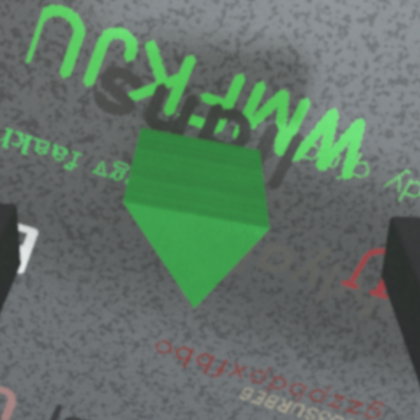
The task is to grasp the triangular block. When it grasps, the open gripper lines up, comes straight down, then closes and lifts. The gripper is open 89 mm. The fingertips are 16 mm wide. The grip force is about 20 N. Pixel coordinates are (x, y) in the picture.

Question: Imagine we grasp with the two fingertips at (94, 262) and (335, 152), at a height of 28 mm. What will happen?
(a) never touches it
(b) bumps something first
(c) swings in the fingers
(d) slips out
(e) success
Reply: e
